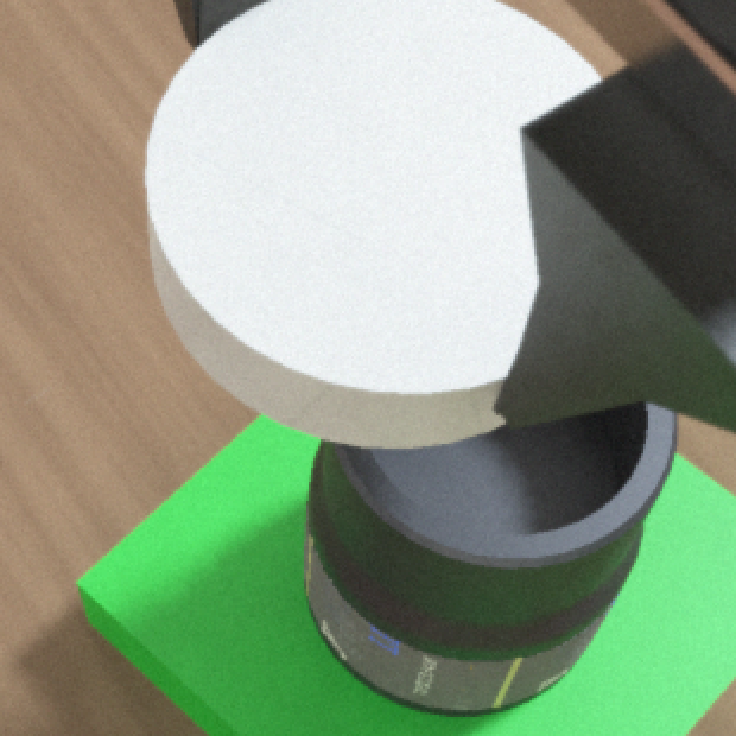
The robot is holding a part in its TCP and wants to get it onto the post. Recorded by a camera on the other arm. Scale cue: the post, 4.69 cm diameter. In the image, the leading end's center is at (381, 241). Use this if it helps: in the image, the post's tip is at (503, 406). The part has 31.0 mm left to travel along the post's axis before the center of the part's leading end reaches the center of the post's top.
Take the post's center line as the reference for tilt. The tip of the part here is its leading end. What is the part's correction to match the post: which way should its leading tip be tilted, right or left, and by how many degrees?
Right, 3 degrees

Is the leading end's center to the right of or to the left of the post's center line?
Left

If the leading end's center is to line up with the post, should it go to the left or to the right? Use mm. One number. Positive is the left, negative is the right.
-18.8

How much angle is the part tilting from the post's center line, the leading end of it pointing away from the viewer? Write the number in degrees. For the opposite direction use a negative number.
+3

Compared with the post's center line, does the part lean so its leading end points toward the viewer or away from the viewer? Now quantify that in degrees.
Away, 3 degrees
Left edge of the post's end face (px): (339, 374)
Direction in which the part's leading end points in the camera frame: [-0.03, 0.37, 0.93]
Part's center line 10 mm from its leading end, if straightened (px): (388, 183)
